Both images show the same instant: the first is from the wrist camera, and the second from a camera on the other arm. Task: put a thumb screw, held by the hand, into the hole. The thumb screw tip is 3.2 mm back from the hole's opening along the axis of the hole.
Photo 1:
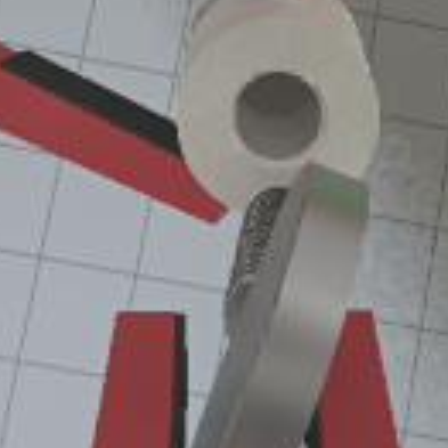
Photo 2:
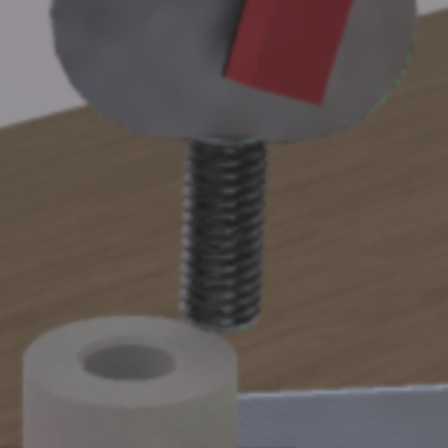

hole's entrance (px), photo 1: (278, 118)
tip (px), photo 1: (283, 225)
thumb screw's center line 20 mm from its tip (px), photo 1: (271, 304)
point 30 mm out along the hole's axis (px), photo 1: (286, 221)
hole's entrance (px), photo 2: (130, 357)
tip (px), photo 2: (219, 314)
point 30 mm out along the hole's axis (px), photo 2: (130, 102)
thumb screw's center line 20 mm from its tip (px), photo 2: (226, 155)
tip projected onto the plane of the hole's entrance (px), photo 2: (219, 340)
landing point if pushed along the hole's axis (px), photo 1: (282, 214)
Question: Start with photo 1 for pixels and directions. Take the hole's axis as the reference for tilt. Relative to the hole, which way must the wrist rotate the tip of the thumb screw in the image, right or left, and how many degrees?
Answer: Left, 5.4 degrees
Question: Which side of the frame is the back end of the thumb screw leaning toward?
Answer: Left
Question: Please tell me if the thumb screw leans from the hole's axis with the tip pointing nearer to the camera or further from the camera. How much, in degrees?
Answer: 0.7 degrees further
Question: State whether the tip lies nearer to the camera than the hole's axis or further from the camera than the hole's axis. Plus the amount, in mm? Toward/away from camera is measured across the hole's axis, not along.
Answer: 11.7 mm further
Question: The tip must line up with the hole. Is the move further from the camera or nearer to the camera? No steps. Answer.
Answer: nearer
